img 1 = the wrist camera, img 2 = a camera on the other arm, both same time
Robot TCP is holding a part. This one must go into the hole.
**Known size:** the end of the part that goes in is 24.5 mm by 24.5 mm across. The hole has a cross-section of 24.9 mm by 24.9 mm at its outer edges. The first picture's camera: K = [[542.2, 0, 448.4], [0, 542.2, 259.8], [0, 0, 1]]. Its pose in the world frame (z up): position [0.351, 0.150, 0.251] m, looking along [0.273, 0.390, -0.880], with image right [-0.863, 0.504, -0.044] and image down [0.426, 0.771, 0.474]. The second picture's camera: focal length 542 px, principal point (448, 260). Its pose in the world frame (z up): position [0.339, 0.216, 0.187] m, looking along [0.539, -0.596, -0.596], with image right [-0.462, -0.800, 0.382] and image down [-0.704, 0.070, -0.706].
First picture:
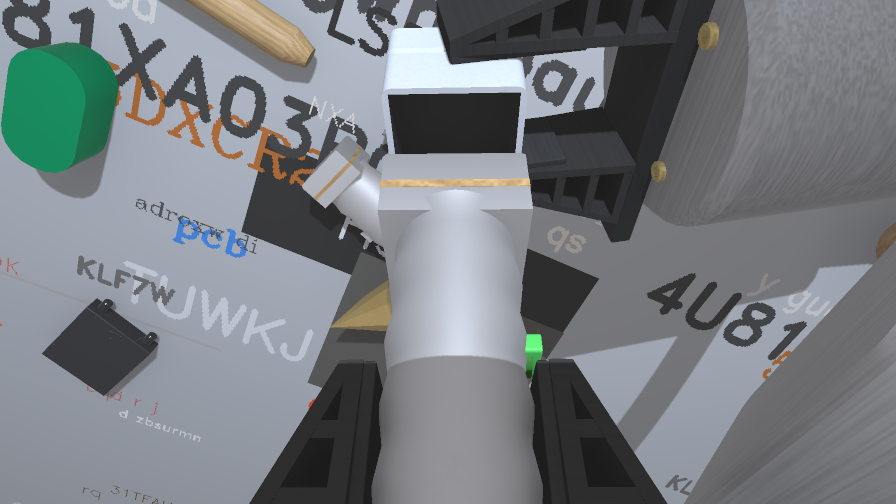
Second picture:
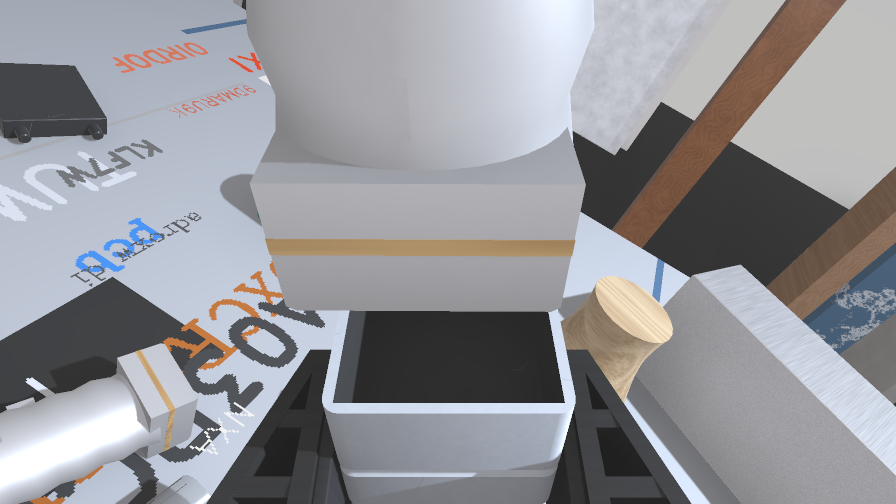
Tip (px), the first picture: (455, 201)
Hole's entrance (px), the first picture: (455, 146)
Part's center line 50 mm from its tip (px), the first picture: (456, 465)
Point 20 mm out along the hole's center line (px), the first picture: (455, 217)
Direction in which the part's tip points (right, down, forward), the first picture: [0.00, -0.77, 0.63]
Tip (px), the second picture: (428, 230)
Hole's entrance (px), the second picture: (448, 316)
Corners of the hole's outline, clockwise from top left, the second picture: (360, 250), (537, 250), (565, 403), (332, 403)
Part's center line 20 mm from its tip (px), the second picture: (422, 42)
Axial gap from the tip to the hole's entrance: 14 mm
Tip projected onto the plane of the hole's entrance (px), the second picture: (431, 315)
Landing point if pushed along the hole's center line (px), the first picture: (454, 154)
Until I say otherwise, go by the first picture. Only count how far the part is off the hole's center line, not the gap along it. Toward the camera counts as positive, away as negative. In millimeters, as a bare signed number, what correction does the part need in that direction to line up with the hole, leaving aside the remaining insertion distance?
2
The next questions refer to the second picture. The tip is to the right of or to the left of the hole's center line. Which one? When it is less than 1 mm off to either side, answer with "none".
Left
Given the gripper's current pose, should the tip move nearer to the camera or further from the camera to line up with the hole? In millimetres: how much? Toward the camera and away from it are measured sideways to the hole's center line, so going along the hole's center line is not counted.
0 mm
